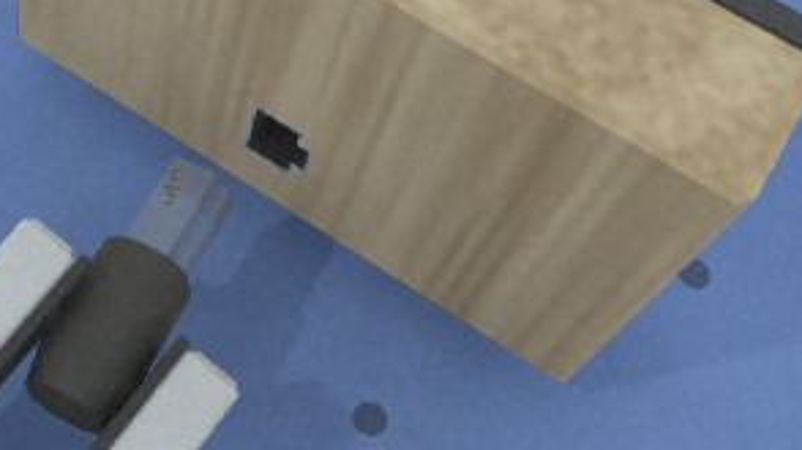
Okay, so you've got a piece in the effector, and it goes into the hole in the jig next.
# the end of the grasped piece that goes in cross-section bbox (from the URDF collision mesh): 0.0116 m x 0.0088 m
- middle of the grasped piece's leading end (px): (198, 184)
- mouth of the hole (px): (272, 140)
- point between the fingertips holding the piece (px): (124, 316)
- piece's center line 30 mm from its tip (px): (95, 354)
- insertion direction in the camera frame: [0.57, -0.71, 0.41]
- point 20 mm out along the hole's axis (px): (198, 240)
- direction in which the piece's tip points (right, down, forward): [0.49, -0.76, 0.43]
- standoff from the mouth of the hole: 12.5 mm
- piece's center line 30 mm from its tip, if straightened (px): (78, 342)
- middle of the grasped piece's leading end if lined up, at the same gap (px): (227, 202)
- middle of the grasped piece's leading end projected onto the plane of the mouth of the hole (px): (244, 123)

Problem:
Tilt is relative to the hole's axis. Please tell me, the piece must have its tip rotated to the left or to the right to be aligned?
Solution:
To the right.

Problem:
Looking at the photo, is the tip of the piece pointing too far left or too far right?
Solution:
It's pointing too far left.

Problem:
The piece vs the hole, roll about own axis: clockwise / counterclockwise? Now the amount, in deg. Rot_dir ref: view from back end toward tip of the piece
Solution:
counterclockwise, 9°
